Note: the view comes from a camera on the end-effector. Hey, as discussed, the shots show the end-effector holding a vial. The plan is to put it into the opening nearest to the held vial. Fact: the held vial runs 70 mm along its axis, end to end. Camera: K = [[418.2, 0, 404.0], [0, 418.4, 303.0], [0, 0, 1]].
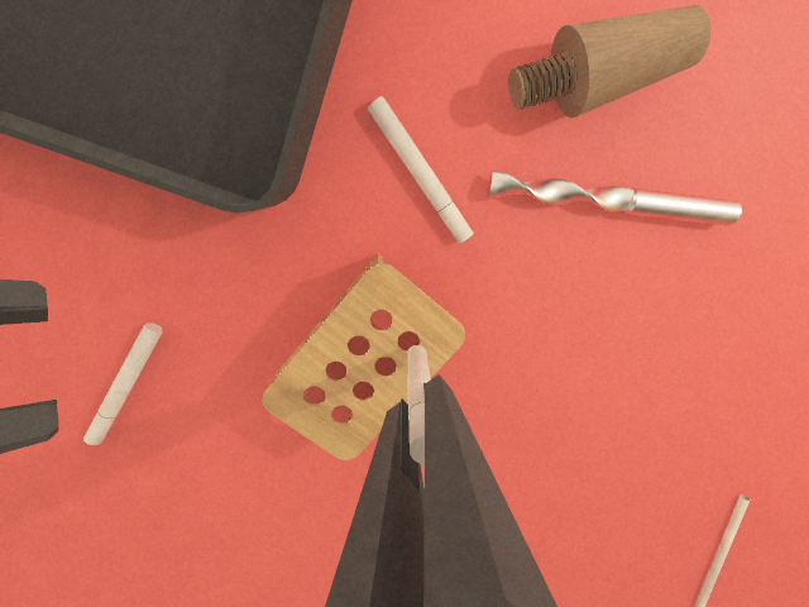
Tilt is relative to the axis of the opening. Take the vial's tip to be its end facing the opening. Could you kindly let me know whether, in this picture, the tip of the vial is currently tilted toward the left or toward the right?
The tip is tilted toward the right.

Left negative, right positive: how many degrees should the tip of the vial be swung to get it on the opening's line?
-3°

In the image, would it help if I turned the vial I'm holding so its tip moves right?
No

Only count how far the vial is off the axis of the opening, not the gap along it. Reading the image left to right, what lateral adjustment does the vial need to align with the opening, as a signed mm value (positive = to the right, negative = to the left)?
-2.4 mm

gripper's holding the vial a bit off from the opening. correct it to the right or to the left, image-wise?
to the left

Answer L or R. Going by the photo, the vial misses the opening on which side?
R

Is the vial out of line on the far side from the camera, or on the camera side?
On the far side from the camera, 4.7 mm.

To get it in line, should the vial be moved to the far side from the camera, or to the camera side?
To the camera side, 4.7 mm.

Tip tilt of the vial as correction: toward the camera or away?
As correction, the tip should be tilted 3° toward the camera.

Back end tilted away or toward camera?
toward

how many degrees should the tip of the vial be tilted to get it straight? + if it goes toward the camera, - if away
+3°
